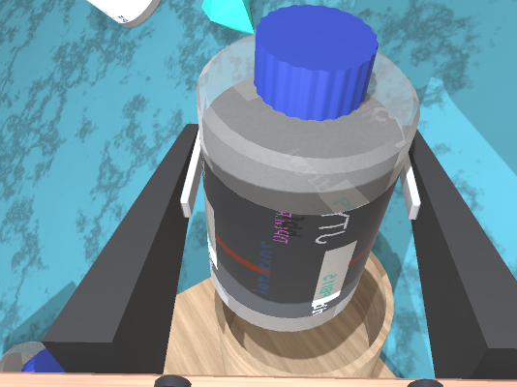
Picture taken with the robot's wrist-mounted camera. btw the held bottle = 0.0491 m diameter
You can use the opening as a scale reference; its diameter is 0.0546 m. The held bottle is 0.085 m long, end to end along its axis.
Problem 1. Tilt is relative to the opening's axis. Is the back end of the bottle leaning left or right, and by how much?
Right, 2.9°
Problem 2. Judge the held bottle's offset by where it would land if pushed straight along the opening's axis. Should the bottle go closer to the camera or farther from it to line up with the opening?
Closer
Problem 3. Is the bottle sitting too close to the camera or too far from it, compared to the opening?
Too far
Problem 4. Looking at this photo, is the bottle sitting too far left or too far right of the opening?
It's sitting too far left.
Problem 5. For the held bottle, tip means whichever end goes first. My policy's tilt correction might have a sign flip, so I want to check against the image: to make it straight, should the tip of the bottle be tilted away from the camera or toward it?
The tip should be tilted toward the camera.
